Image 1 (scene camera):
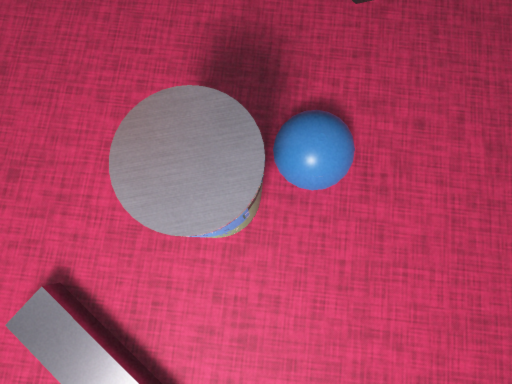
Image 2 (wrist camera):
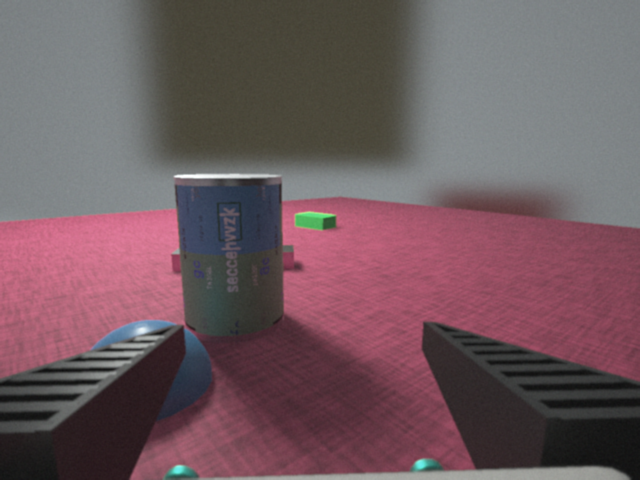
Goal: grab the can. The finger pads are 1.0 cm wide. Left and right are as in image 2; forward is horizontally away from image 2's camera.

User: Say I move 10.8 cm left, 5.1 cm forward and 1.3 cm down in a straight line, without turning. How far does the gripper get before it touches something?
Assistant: All the way
